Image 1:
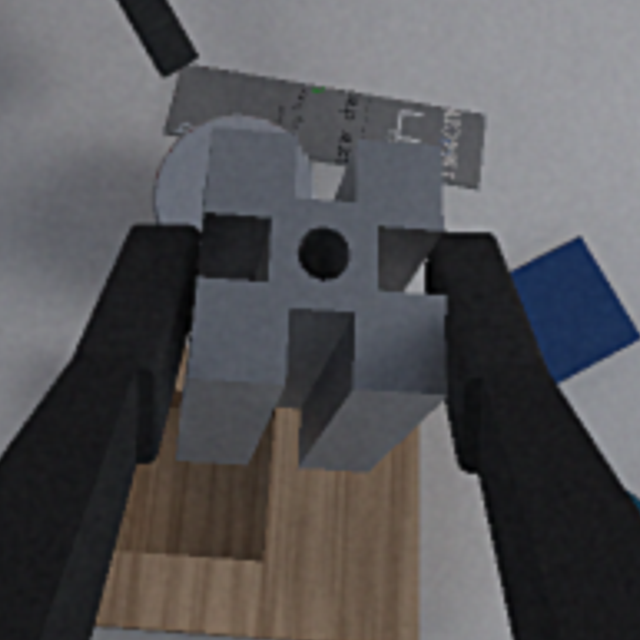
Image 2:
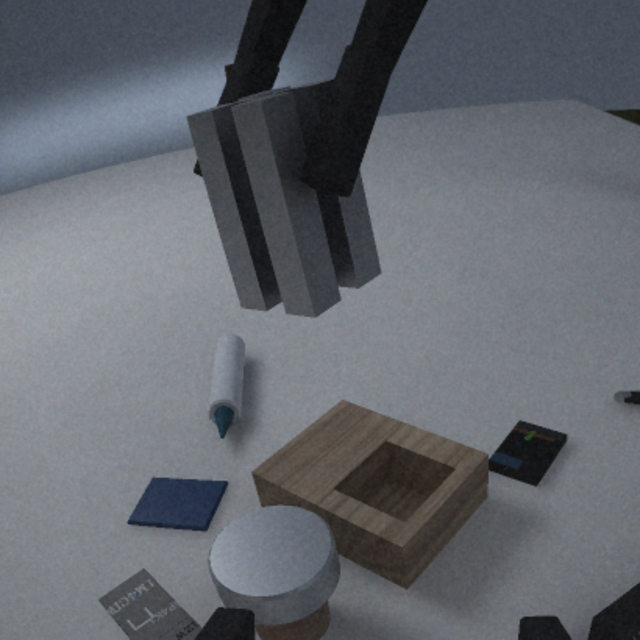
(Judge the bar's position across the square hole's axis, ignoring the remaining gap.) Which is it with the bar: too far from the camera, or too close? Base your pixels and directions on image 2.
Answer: Too far from the camera, 6.9 mm.
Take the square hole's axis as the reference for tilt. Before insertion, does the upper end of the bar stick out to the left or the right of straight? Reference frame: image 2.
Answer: left
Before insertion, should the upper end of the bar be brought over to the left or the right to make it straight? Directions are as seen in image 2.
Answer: right
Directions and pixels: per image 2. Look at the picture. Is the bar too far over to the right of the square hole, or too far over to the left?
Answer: left
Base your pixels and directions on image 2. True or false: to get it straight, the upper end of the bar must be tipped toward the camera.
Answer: True
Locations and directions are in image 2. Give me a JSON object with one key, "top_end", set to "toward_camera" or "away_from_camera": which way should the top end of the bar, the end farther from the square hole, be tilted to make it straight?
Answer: {"top_end": "toward_camera"}
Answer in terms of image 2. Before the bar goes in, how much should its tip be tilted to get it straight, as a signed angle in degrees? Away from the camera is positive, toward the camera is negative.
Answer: +4°
